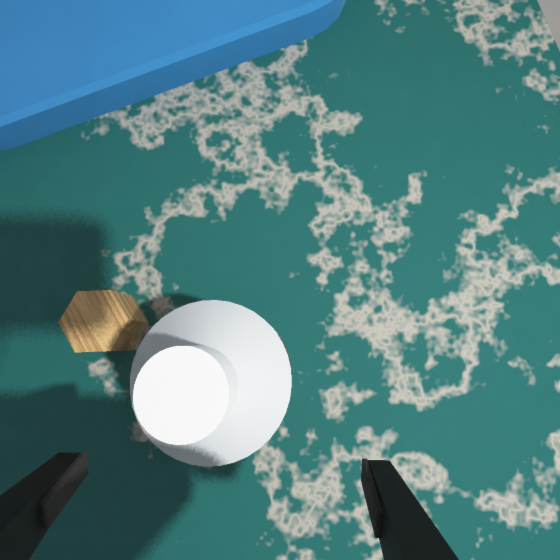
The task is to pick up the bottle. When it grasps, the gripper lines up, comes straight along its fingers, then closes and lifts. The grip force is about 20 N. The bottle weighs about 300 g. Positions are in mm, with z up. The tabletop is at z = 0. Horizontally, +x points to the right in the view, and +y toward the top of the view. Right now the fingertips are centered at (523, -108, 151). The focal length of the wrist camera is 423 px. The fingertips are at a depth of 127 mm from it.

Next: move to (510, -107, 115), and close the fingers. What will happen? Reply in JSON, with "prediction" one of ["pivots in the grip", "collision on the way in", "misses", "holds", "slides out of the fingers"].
{"prediction": "slides out of the fingers"}

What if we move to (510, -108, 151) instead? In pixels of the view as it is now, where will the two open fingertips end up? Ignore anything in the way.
(46, 462) and (318, 468)

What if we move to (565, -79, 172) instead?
(218, 367) and (535, 373)
